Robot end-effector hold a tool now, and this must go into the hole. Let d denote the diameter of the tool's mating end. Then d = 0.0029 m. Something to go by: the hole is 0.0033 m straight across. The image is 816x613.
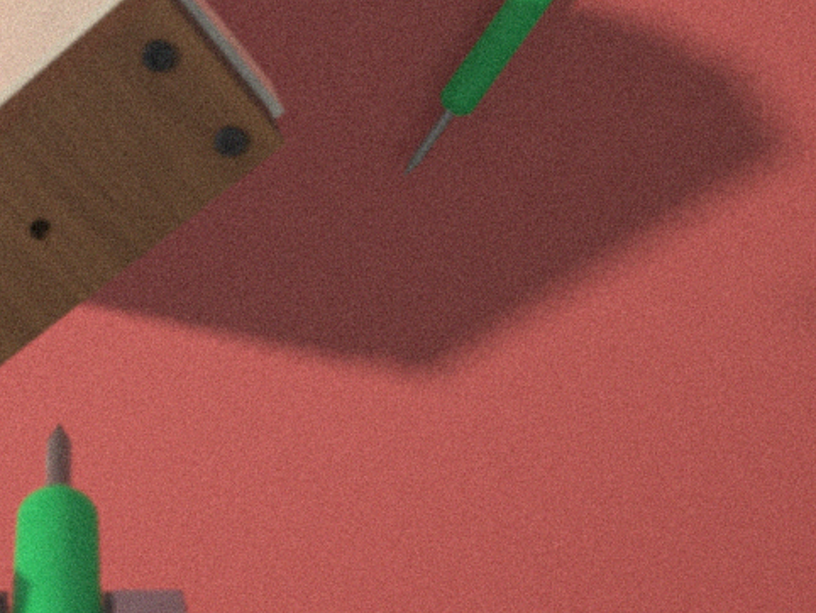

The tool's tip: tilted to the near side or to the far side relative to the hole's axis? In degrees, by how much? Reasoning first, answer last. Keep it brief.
Tip at (59, 425)
30 mm back along its center line: (57, 577)
If it were straight, that would be at (60, 581)
The difference has a component of 4.4 px to the near side
At about 8.09 px/mm, that's 4.4 / 8.09 = 0.5 mm
Its back end leans asin(0.5 / 30) = 1° that way, so its tip points to the far side
Answer: 1 deg to the far side
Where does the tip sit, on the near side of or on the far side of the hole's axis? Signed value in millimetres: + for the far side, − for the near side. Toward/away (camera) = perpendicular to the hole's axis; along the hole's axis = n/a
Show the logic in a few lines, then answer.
Tip at (59, 425), hole at (40, 229)
Gap along the axis ≈ 38.4 mm
Pushed straight in, it lands at (58, 286)
Its miss has a component of 57.0 px to the far side
Scale that way ≈ 6.5 px/mm
Offset = 57.0 / 6.5 = 8.8 mm
Answer: 8.8
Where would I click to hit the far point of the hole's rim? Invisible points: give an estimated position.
(40, 240)
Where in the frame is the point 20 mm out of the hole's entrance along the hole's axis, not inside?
(39, 291)
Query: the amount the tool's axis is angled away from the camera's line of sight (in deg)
30
